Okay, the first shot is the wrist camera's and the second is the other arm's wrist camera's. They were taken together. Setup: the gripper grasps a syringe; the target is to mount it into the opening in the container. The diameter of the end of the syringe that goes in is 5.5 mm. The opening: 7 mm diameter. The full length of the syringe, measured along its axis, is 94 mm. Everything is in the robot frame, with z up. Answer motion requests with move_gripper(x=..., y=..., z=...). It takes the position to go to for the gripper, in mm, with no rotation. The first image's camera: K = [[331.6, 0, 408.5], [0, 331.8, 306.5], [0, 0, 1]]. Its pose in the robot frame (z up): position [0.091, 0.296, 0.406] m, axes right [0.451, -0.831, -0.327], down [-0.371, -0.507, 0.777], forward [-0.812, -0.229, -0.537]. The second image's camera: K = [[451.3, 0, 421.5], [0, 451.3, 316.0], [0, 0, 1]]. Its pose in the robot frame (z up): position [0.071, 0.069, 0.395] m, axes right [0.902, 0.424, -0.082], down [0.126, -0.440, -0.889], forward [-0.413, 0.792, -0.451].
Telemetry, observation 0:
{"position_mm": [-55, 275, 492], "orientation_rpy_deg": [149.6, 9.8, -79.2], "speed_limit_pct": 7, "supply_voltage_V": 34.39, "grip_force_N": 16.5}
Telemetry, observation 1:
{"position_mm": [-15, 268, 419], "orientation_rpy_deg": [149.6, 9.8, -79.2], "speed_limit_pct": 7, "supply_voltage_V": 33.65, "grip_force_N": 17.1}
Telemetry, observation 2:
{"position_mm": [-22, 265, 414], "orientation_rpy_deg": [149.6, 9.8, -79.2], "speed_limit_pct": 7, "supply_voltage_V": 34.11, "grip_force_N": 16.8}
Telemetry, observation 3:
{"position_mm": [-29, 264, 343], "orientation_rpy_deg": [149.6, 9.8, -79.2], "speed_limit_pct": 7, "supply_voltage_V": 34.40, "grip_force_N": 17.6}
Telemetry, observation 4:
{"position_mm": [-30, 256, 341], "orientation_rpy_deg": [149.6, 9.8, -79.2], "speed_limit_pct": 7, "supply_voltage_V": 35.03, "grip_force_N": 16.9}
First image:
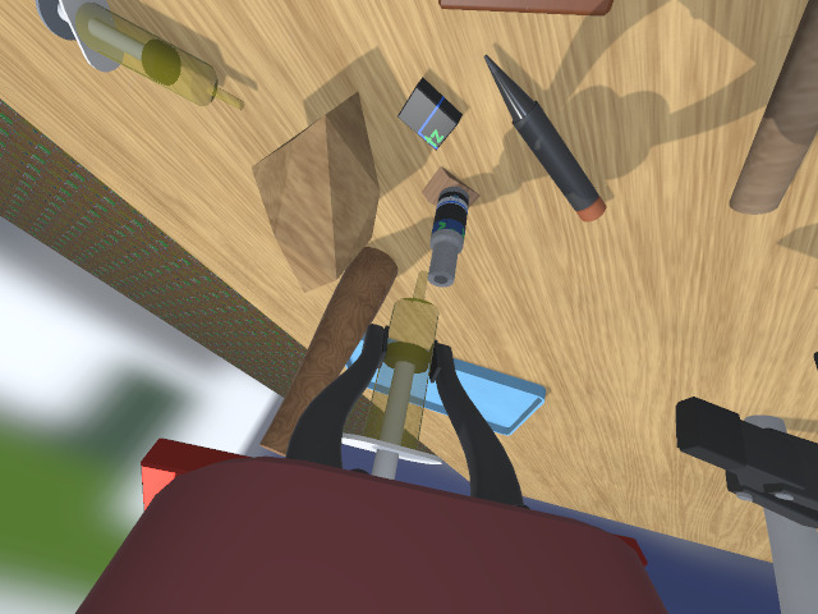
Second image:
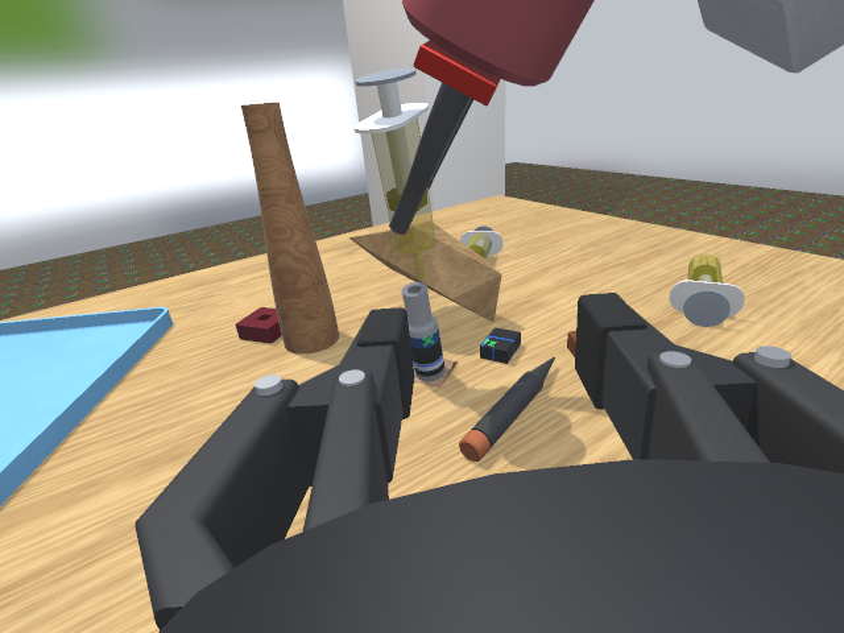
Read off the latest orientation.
[149.6, 9.8, -79.2]
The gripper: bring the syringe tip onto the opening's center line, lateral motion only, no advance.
move_gripper(x=-30, y=247, z=339)
